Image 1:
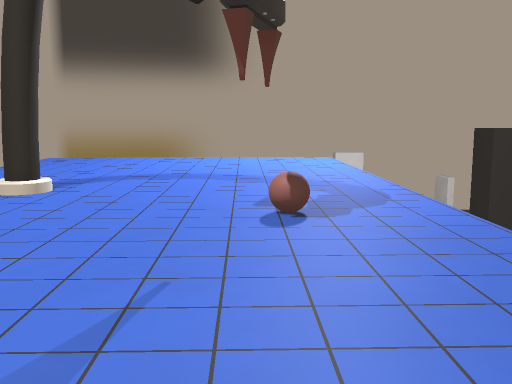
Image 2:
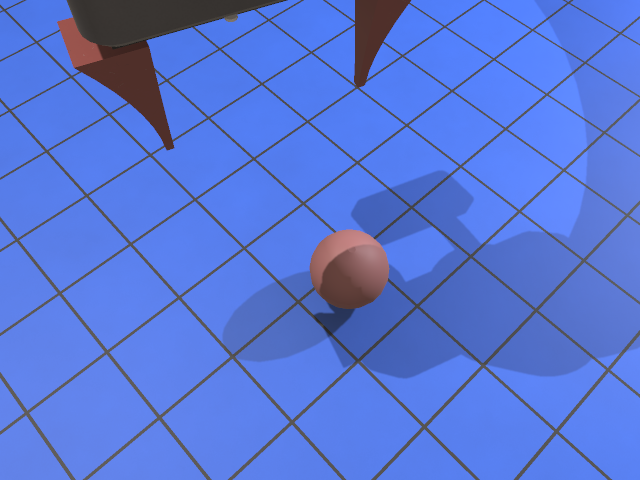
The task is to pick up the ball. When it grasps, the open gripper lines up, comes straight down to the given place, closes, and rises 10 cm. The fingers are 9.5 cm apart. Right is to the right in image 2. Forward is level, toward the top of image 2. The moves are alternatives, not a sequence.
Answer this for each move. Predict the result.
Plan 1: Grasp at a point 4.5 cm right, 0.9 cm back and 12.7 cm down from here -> It's held firmly, and lifts cleanly.
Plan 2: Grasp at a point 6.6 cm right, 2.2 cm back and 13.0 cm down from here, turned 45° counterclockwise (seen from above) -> It slips out as the fingers close.
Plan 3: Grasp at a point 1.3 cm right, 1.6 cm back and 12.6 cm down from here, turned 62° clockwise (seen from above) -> A finger catches its edge, and pushes it aside.
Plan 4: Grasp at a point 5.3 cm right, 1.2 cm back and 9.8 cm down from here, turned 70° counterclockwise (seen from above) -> The fingers miss it, and close on air.
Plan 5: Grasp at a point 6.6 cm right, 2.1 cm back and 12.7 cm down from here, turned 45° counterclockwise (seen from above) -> It slips out as the fingers close.
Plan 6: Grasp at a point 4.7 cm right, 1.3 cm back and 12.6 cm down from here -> It's held firmly, and lifts cleanly.
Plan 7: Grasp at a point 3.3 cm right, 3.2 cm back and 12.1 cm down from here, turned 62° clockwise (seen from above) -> It slips out as the fingers close.
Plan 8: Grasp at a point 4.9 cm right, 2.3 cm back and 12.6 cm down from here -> It's held firmly, and lifts cleanly.
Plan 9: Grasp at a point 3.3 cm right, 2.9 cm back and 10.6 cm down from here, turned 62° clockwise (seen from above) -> The fingers miss it, and close on air.
